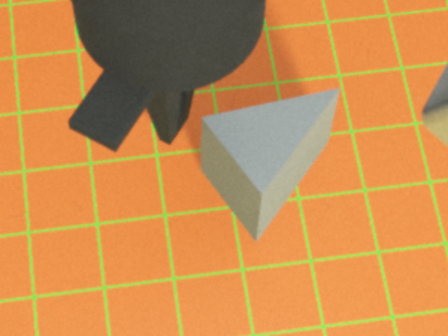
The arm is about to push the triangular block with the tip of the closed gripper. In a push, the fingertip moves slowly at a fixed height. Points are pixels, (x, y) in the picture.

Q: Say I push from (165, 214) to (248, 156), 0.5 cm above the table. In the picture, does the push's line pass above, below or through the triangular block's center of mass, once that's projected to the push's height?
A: Above it

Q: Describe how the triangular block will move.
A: It slides, and turns clockwise by about 55° (seen from above).
